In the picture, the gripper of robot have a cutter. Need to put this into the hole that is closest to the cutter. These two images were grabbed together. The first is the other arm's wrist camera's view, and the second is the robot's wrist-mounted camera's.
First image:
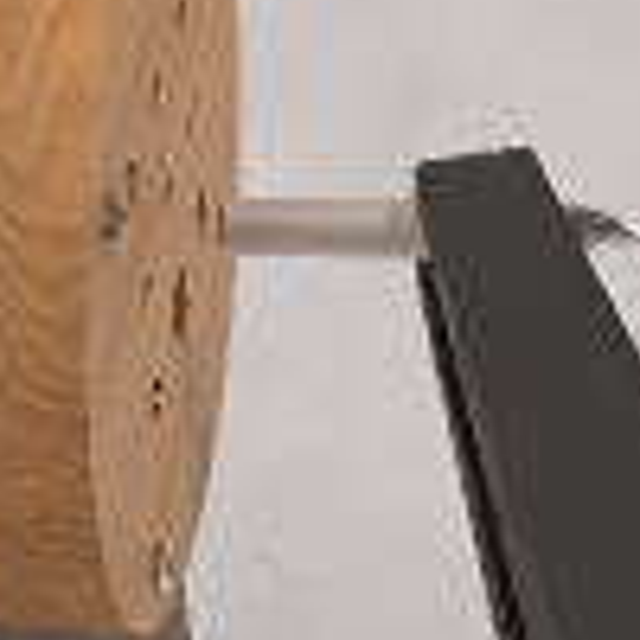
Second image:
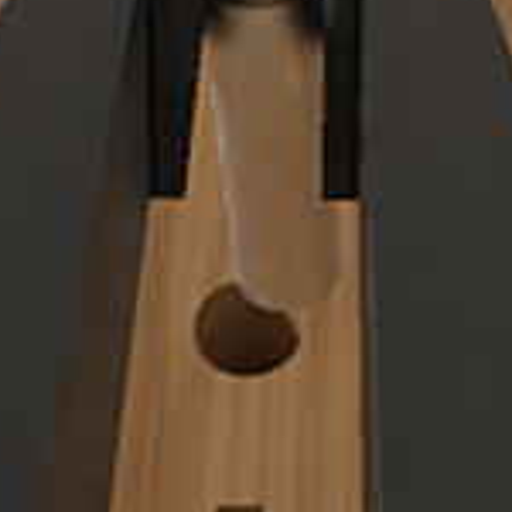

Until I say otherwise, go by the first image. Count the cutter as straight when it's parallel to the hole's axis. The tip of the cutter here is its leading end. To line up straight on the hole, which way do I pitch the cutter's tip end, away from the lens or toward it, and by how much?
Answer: Toward the lens, 3°
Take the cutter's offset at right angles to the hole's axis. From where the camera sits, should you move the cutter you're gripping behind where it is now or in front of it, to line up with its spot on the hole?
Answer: In front
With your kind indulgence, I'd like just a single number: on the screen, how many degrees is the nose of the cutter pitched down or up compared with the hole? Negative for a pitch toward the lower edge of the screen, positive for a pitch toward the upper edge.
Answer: -2°
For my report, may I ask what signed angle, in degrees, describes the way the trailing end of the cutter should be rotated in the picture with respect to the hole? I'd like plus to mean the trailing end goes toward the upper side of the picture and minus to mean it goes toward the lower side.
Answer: -2°
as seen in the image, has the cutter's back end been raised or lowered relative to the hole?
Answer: it's been raised.
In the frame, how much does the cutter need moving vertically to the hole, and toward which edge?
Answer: 2.0 mm, toward the top edge
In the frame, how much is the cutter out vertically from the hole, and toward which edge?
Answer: 2.0 mm, toward the bottom edge
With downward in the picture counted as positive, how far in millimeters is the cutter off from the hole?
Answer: +2.0 mm
